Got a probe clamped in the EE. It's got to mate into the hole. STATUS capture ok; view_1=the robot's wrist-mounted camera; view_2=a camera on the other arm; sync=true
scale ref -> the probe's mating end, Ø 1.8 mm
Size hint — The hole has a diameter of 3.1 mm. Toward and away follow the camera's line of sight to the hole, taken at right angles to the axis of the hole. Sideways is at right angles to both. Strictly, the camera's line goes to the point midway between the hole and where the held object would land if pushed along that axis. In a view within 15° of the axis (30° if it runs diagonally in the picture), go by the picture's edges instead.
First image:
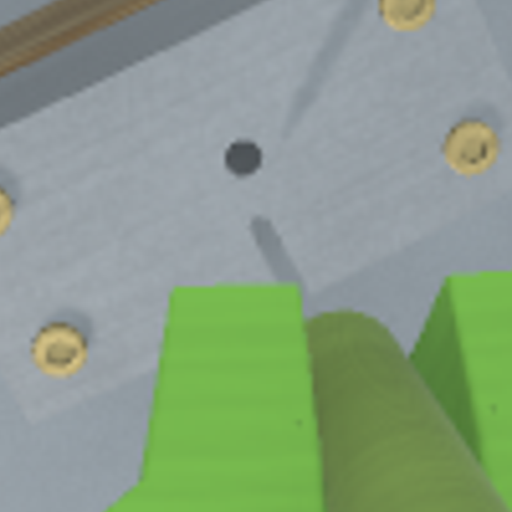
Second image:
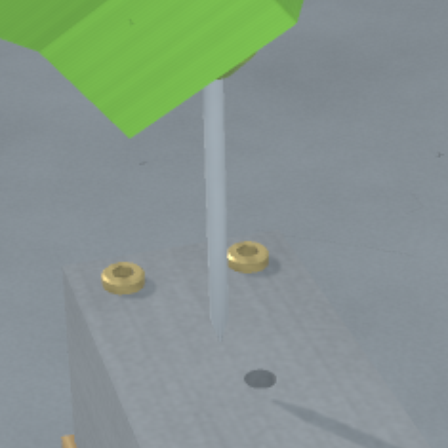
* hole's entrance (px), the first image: (243, 158)
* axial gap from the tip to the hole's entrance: 4.4 mm
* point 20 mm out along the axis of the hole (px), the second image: (260, 197)
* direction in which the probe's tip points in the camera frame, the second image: [0.05, 0.87, 0.49]
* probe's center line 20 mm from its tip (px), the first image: (303, 308)
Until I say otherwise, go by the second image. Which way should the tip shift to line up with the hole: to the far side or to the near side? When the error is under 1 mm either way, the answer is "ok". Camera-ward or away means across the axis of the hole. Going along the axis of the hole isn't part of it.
ok
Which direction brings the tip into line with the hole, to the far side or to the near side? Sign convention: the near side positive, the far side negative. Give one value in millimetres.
0.1
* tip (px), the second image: (220, 340)
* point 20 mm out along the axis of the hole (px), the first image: (285, 231)
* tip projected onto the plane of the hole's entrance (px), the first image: (247, 202)
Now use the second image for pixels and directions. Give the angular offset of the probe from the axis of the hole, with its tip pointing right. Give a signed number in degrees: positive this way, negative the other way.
1
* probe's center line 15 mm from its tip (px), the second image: (216, 203)
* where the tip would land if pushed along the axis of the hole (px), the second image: (220, 378)
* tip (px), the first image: (255, 217)
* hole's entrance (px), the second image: (260, 379)
